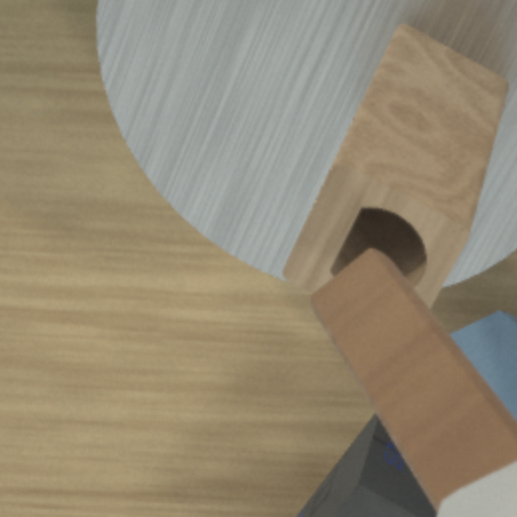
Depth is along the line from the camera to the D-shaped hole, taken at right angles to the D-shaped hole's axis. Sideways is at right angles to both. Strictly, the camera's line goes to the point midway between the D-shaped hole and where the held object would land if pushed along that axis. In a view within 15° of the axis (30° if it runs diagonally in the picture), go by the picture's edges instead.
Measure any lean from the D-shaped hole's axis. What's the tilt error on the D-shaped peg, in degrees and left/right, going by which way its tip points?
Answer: 20° left

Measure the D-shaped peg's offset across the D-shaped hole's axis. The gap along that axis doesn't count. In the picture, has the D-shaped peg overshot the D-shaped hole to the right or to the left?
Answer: It has overshot to the left.

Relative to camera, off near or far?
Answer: Far

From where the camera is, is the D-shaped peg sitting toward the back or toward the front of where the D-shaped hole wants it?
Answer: back

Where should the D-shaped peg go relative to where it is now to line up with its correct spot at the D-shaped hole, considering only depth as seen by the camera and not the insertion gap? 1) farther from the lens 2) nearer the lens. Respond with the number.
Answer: 2

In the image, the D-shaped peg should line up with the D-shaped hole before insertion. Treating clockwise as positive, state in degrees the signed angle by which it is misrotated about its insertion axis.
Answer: +29°

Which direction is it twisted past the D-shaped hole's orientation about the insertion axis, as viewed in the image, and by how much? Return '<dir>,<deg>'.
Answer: clockwise,29

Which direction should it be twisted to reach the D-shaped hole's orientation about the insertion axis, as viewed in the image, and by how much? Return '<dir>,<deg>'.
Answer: counterclockwise,29

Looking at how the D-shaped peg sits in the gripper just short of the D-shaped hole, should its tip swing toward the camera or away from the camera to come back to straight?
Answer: Its tip should swing 16° toward the camera.

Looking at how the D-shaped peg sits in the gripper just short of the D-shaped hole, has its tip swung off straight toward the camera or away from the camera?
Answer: Its tip has swung 16° away from the camera.
